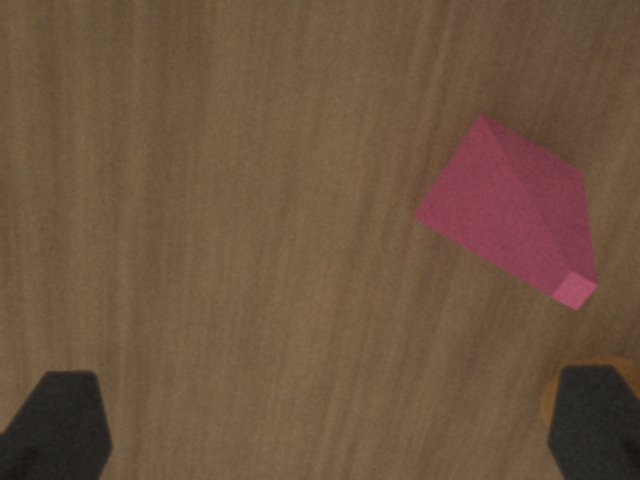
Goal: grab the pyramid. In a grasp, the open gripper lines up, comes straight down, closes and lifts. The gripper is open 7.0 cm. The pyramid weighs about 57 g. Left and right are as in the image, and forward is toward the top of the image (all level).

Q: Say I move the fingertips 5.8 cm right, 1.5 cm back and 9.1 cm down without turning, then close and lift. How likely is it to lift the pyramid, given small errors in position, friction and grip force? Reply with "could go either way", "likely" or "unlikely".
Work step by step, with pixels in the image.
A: Open fingertips: (398, 250) and (622, 247)
Their height above the table: 4.4 cm
Way in: clear.
The fingers overlap it by 3.1 cm from their tips.
Width at the pads: 3.1 cm
Once gripped, the pads press on it about 20° from head-on.
Weight: about 57 g
Center of mass: (513, 216), 0.2 cm horizontally from the middle of where it's gripped
The pads can hold that.
Answer: likely

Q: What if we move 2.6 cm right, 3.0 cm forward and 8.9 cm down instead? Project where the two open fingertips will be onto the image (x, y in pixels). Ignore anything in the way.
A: (294, 106) and (546, 102)
